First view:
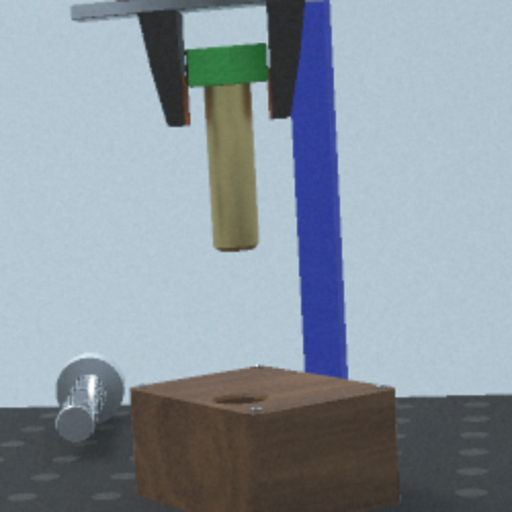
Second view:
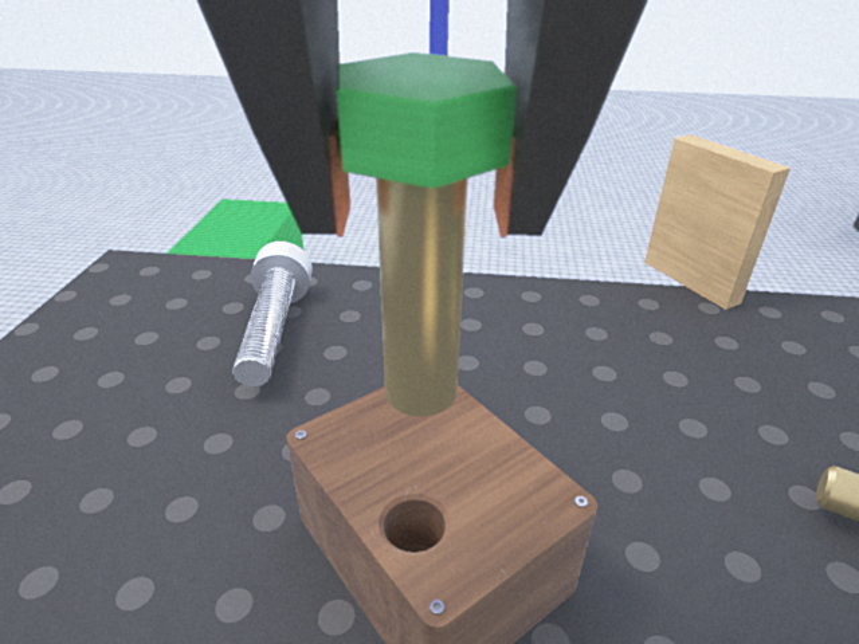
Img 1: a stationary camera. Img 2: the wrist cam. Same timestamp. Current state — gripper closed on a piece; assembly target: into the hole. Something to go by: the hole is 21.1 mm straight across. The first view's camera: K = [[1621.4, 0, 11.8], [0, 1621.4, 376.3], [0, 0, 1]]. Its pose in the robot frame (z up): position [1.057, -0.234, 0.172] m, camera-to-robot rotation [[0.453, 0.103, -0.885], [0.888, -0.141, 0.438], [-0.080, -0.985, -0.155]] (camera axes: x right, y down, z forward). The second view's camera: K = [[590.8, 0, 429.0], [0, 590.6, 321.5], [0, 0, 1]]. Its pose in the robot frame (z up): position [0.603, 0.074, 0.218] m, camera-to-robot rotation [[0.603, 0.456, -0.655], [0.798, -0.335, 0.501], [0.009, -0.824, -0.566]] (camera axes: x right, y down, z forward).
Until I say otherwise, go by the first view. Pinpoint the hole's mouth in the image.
(240, 398)

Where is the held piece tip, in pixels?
(236, 249)

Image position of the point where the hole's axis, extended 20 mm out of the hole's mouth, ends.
(237, 351)

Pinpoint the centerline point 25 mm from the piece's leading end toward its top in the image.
(232, 187)

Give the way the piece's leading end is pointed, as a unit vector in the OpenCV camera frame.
[0.08, 0.98, 0.19]

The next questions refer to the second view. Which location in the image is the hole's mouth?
(414, 522)

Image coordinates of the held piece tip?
(421, 396)

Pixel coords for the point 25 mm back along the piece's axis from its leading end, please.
(421, 320)

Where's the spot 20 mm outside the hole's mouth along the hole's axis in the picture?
(414, 482)

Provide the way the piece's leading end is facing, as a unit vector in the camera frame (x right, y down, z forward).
[-0.01, 0.80, 0.60]

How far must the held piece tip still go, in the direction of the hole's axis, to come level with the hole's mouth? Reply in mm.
63.3 mm

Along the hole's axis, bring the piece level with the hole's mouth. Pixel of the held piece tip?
(420, 542)

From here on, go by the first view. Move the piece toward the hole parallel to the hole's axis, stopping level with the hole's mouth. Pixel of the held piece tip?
(245, 401)

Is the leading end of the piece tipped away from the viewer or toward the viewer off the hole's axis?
Away

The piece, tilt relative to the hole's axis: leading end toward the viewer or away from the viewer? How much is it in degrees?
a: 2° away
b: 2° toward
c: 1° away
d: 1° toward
a

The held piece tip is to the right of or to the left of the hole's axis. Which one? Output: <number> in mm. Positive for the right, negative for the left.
1.9

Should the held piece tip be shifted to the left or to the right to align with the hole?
Left

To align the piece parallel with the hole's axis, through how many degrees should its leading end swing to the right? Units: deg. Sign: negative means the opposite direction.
0

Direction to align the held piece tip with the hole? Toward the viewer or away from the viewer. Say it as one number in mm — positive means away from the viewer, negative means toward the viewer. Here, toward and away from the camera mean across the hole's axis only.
7.8

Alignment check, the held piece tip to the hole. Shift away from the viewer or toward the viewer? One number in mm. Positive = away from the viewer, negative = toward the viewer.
7.8

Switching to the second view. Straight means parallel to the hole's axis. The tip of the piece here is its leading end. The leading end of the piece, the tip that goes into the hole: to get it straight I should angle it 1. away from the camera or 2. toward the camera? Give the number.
2

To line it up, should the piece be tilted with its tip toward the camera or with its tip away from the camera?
Tilt it 2° with its tip toward the camera.

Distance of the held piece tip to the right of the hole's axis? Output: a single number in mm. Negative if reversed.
2.1
